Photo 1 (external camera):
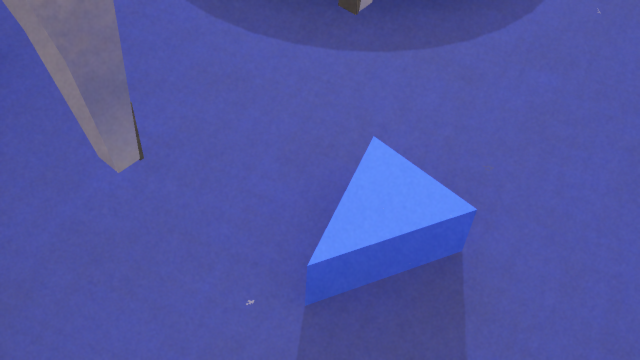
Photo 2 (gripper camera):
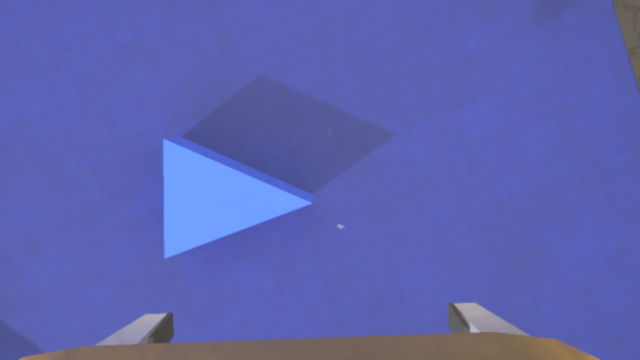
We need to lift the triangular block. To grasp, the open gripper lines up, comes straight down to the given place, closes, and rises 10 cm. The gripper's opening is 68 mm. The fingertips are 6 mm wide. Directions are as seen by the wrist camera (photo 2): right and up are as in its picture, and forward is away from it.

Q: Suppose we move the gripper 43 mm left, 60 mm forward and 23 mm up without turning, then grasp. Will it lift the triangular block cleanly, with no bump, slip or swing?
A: No.

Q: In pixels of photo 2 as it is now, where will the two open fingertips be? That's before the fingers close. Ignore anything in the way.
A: (101, 216) and (289, 209)

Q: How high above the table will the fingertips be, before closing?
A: 20 mm

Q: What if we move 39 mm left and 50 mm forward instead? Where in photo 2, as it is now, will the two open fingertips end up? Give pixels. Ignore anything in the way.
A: (99, 283) and (297, 276)

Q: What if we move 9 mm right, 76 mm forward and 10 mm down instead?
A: (249, 295) and (422, 288)

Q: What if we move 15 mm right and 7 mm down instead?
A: (235, 351) and (510, 342)

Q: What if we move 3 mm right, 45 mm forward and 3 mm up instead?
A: (219, 279) and (423, 272)

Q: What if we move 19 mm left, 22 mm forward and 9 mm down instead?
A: (128, 334) and (363, 326)

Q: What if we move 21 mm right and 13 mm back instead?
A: (249, 340) and (555, 329)
